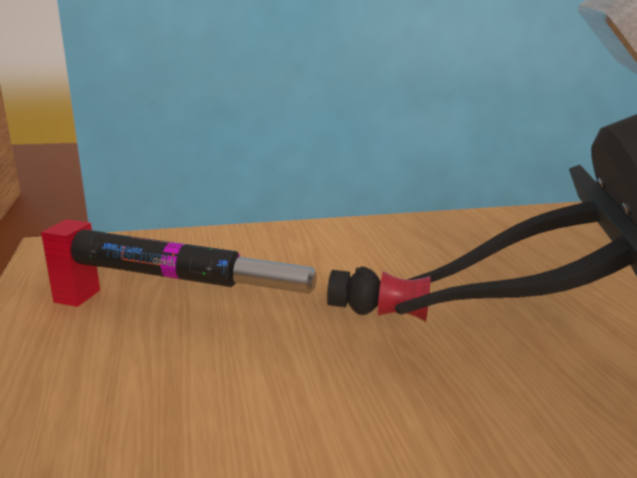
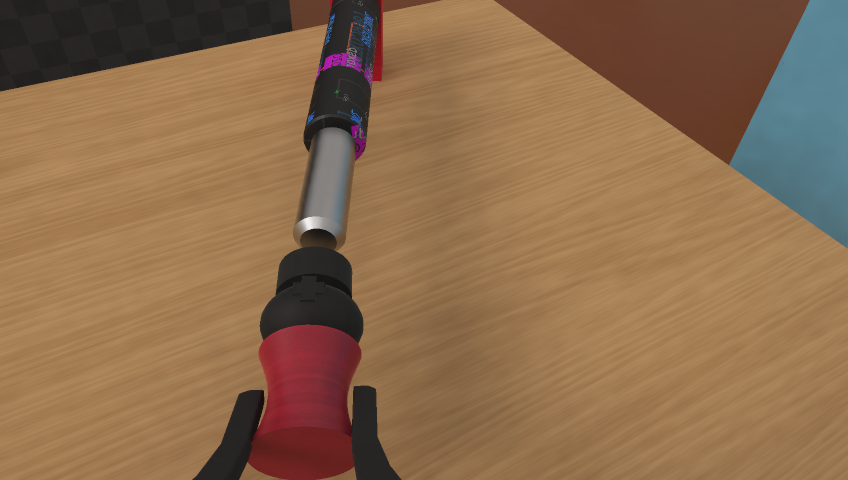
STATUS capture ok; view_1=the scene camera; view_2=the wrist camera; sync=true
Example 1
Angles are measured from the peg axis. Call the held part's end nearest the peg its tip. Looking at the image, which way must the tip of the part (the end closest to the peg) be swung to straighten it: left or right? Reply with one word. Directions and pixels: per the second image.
right

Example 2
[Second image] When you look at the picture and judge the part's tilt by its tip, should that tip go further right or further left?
The tip should go further right.

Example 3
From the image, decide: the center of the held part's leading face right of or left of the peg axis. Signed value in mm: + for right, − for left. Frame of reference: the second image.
0.4

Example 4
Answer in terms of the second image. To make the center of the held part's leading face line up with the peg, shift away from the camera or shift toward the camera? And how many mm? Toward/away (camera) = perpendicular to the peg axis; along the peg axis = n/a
toward, 2.0 mm

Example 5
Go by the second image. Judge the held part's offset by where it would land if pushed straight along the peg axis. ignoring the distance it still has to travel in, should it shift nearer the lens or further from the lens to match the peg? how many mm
nearer the lens, 2.0 mm
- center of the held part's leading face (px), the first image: (329, 287)
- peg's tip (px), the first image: (314, 281)
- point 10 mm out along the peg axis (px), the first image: (334, 284)
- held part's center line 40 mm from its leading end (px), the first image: (415, 297)
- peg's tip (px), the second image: (318, 241)
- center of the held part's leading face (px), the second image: (315, 270)
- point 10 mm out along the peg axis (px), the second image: (313, 272)
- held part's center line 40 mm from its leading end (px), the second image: (306, 426)
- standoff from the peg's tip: 7.7 mm
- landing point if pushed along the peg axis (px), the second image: (319, 247)
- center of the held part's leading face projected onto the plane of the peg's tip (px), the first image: (314, 284)

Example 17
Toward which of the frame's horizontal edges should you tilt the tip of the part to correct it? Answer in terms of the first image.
Toward the top edge

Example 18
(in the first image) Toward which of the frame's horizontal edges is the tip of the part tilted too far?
Toward the bottom edge
